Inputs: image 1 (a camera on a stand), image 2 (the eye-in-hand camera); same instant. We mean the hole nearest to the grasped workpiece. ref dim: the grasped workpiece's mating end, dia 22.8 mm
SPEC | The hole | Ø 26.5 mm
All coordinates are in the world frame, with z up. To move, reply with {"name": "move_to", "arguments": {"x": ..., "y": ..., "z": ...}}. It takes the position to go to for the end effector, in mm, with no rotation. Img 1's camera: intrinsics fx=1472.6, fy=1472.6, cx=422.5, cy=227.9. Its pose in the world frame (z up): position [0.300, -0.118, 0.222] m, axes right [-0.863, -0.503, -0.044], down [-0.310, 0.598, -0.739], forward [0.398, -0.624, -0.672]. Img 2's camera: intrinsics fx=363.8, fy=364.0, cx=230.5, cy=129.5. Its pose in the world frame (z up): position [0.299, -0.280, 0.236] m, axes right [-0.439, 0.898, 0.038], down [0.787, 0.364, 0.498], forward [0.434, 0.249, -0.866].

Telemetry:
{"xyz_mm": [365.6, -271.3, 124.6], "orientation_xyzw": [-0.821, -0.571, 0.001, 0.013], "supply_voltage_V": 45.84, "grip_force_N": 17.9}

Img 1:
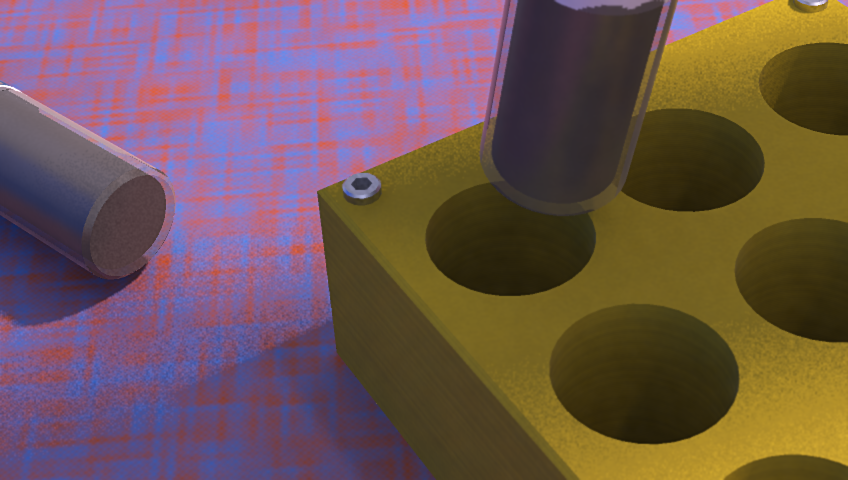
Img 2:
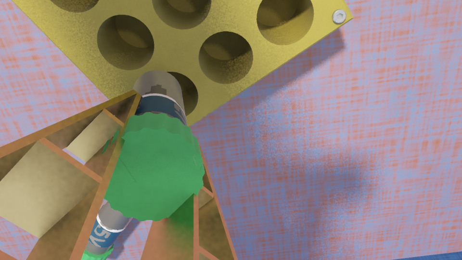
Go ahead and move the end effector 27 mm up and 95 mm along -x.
{"name": "move_to", "arguments": {"x": 270.6, "y": -271.3, "z": 151.6}}
